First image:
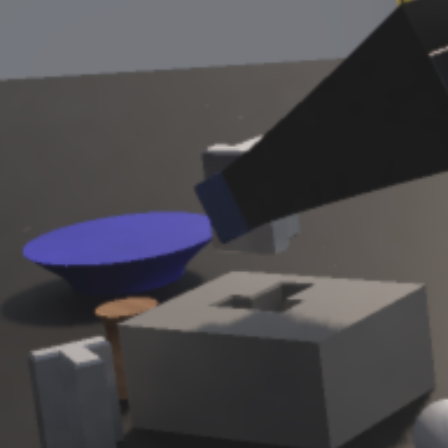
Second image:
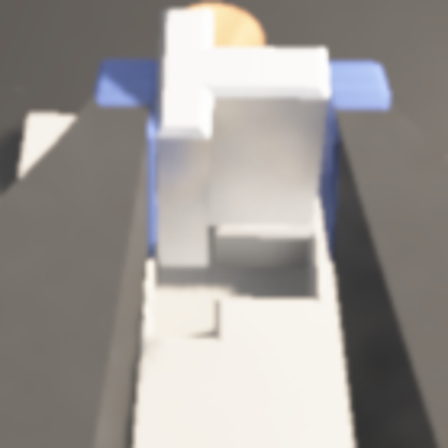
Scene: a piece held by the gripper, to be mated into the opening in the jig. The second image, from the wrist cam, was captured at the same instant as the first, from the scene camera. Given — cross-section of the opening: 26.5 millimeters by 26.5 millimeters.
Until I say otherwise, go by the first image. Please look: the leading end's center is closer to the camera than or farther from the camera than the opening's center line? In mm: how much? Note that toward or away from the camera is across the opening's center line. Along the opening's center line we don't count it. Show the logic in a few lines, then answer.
The first image: leading end at (267, 244), opening at (271, 295)
The second image: leading end at (236, 205), opening at (231, 263)
Let g be the gap along the axis, d the offset away from the first image's camera, and s the offset to the right in the first image
s ≈ 0.4 mm
In the first image it looks 15.7 mm out along the axis: 0.96 g + 0.27 d = 15.7
In the second image it looks 0.4 mm across the axis (right is positive): 0.77 d + 0.64 s = 0.4
Solving: g = 16.3 mm, d = 0.2 mm
Answer: Farther, 0.2 mm
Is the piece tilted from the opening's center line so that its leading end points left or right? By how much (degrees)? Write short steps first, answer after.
Leading end at (267, 244)
30 mm back along its center line: (255, 149)
If it were straight, that would be at (255, 149)
The difference has a component of 0.2 px right
At about 3.33 px/mm, that's 0.2 / 3.33 = 0.1 mm
Its rear end leans asin(0.1 / 30) = 0° that way
Answer: 0°
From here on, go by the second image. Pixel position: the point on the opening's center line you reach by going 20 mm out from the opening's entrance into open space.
(234, 190)
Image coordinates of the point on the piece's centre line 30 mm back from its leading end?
(242, 78)
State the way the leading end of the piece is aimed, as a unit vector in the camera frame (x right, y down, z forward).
[0.00, 0.72, 0.70]
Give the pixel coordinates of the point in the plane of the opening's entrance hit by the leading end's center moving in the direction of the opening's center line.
(234, 264)
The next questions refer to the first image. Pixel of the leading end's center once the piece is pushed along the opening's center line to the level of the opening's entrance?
(273, 295)
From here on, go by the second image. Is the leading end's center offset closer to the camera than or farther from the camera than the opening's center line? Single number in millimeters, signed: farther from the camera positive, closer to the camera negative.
-0.2
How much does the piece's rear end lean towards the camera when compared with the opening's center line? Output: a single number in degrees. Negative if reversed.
0
